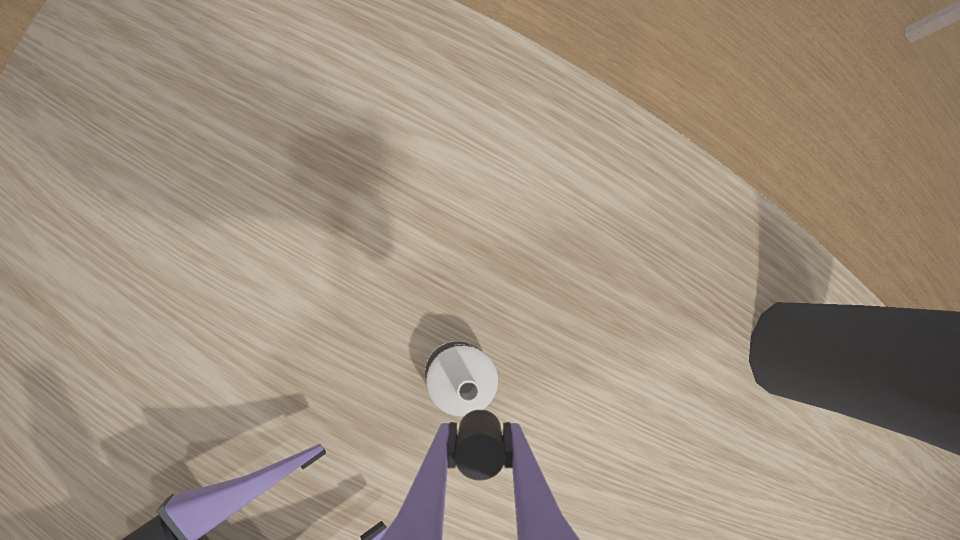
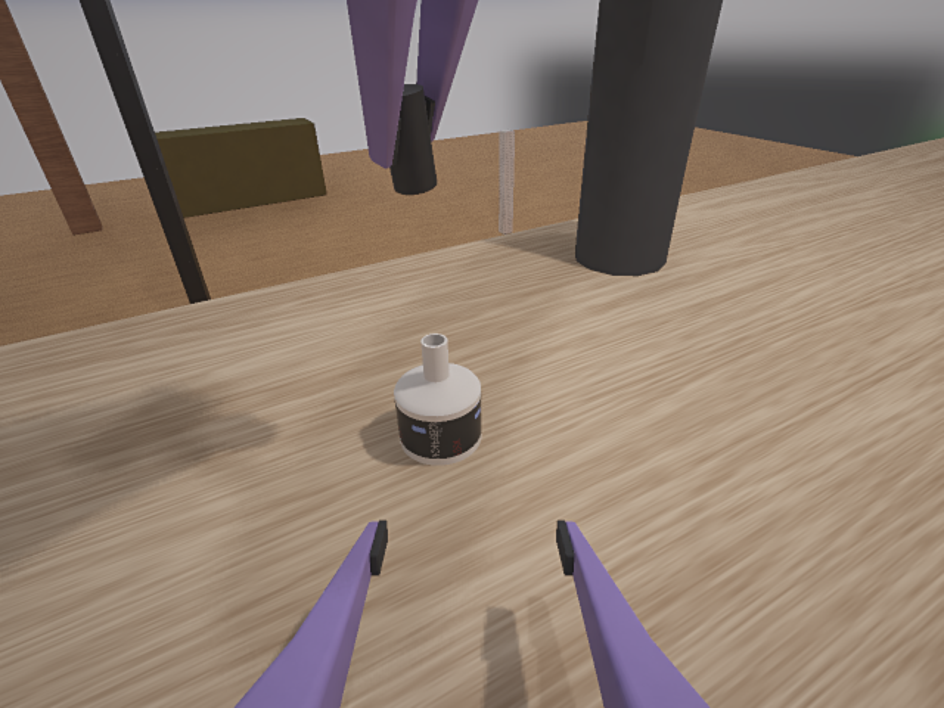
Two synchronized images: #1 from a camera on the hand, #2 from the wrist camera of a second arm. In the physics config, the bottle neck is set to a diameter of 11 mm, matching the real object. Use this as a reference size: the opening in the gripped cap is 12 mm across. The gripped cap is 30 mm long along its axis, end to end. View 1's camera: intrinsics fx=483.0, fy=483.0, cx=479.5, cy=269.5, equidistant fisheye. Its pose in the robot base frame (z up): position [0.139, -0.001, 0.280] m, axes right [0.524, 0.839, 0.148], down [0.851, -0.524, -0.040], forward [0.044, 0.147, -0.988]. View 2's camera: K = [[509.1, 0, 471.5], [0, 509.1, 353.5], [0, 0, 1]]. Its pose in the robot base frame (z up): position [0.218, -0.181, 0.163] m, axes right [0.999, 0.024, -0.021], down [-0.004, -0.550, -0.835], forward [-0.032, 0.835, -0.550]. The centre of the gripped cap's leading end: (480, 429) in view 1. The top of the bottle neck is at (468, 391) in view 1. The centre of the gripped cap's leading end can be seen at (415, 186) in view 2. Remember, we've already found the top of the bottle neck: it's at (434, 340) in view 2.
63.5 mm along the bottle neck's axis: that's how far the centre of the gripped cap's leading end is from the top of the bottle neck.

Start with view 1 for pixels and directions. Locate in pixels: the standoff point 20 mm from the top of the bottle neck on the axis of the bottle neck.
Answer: (474, 400)
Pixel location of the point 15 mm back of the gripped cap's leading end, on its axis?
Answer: (480, 442)
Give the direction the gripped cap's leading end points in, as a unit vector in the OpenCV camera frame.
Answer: [0.00, 0.04, 1.00]
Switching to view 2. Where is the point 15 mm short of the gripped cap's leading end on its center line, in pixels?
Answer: (407, 140)
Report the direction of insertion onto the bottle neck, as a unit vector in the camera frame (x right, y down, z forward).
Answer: [0.02, 0.84, 0.55]
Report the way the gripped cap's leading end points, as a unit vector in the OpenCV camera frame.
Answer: [0.10, 0.76, 0.65]
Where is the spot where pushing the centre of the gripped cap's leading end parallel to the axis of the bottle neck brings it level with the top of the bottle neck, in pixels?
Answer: (428, 344)
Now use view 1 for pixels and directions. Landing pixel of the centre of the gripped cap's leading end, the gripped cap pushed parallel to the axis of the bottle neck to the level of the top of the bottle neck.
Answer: (460, 392)
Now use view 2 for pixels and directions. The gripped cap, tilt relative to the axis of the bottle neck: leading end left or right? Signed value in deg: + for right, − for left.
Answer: 5
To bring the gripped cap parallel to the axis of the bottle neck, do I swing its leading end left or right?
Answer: Left
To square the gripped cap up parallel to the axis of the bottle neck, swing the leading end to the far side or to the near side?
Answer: Near side
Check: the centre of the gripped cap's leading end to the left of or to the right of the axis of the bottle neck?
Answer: Left
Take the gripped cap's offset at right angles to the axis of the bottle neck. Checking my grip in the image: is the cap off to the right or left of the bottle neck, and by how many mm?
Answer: Left, 2.4 mm
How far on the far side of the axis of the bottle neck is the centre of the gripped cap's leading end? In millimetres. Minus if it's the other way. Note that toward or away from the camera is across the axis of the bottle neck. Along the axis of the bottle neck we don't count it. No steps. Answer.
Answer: -3.2
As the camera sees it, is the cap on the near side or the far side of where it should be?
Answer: the near side
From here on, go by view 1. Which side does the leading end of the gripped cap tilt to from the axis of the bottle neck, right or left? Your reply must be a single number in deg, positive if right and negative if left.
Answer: 9
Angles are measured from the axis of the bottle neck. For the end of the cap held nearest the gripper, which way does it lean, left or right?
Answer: left
